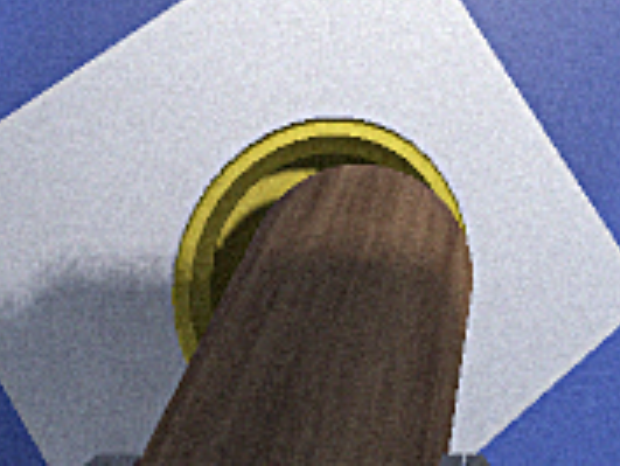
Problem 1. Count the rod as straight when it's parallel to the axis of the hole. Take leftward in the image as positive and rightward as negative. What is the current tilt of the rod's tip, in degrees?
-13°
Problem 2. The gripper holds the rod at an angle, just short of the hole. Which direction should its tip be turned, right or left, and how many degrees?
Left, 13 degrees
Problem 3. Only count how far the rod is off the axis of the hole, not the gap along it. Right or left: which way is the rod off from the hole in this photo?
It's off to the right.
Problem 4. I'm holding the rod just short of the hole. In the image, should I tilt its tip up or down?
Down
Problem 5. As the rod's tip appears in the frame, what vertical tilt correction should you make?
Tip tilted down
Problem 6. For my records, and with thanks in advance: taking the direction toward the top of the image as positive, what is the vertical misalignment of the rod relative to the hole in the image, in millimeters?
+1 mm
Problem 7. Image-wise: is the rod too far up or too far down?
Too far up
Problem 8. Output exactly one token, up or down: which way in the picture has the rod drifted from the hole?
up
